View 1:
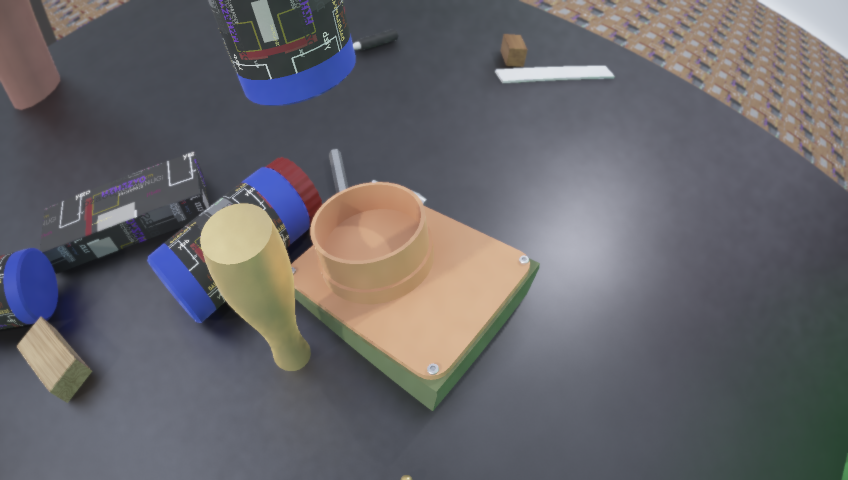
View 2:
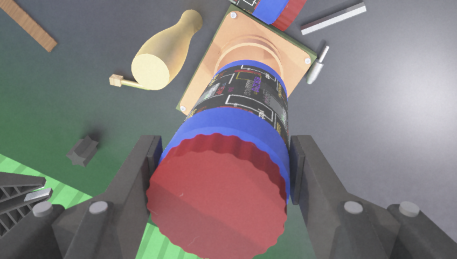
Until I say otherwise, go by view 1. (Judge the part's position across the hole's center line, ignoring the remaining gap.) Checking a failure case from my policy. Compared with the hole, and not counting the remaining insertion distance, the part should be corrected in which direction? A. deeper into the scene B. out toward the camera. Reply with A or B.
B
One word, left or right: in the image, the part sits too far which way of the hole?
left
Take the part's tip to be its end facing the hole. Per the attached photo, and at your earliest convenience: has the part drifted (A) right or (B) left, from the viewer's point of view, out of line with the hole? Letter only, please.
B
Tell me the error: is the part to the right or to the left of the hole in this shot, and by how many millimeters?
To the left, 12.8 millimeters
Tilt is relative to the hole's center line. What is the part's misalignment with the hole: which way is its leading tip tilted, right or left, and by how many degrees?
Right, 2 degrees
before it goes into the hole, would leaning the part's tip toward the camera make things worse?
no
